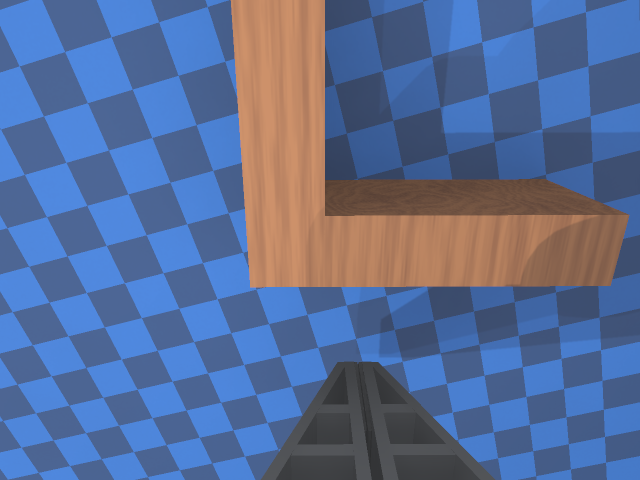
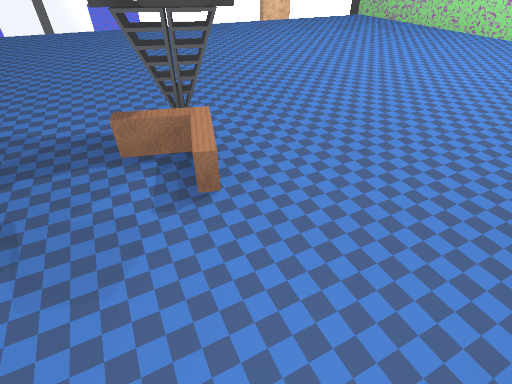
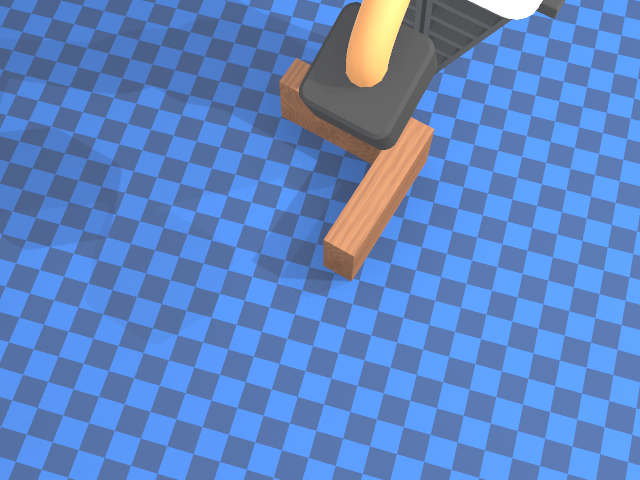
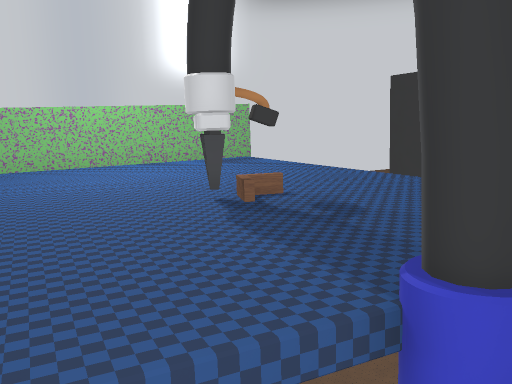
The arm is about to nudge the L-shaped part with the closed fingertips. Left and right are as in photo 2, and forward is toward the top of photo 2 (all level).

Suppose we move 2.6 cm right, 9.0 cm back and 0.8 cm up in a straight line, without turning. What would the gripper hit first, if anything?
The L-shaped part
